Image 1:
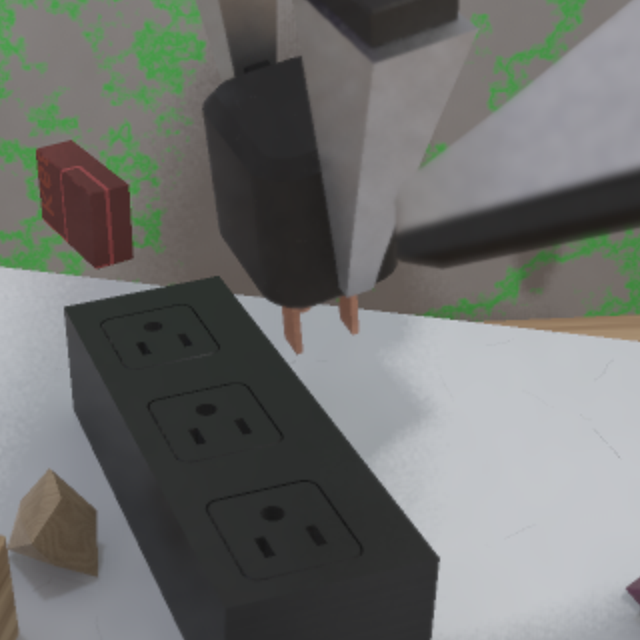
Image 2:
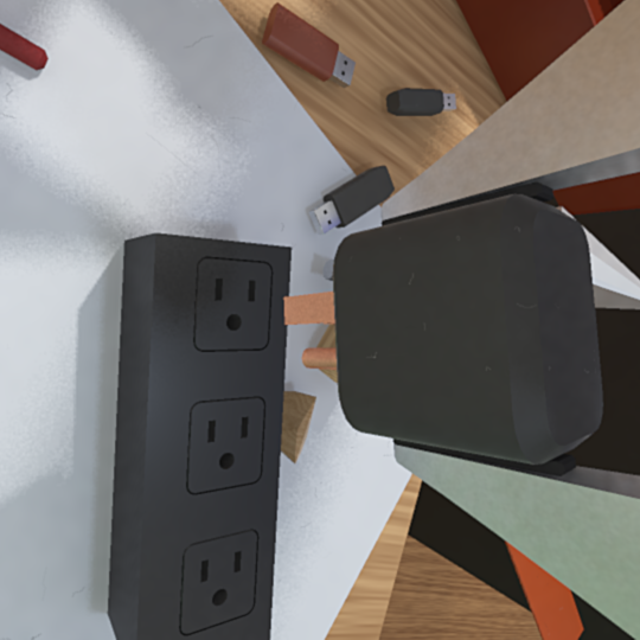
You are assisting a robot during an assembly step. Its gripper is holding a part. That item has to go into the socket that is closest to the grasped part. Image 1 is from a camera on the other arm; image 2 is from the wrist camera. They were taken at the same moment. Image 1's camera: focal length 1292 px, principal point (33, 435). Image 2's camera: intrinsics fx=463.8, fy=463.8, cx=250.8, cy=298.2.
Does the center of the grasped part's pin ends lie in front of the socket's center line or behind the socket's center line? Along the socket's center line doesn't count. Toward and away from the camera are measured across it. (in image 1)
Behind
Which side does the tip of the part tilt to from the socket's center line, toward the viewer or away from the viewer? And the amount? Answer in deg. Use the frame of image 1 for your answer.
10° away
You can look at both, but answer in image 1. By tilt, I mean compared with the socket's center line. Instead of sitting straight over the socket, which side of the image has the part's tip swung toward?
Right
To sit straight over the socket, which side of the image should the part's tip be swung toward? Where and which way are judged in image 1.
Left
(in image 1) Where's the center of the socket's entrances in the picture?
(282, 528)
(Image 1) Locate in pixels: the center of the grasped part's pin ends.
(311, 323)
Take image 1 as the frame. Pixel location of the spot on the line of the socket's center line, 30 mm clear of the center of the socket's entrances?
(283, 423)
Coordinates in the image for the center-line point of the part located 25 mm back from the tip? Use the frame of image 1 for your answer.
(304, 229)
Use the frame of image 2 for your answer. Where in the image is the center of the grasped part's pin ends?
(306, 332)
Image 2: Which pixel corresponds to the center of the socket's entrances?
(234, 305)
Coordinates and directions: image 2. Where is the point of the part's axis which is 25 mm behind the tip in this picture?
(397, 330)
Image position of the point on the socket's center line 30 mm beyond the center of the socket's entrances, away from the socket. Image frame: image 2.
(282, 311)
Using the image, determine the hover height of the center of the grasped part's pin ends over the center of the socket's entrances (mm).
52.3
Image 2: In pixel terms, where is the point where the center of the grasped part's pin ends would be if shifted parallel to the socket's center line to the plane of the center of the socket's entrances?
(213, 315)
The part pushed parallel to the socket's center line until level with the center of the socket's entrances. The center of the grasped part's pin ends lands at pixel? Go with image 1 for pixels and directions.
(306, 512)
